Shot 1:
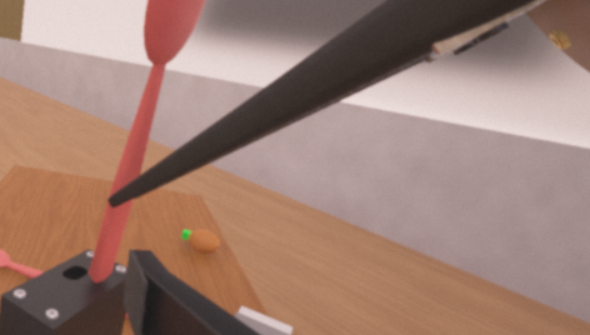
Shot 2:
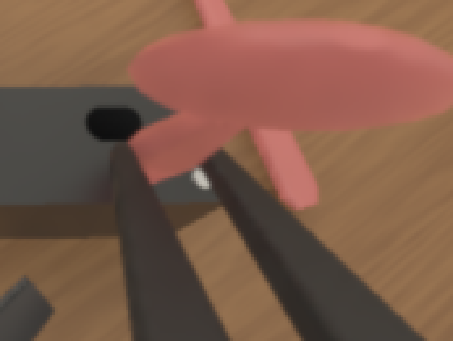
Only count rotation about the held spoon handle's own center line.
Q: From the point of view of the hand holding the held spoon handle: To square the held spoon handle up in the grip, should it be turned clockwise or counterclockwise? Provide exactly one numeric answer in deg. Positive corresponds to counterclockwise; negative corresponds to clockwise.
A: +10.6
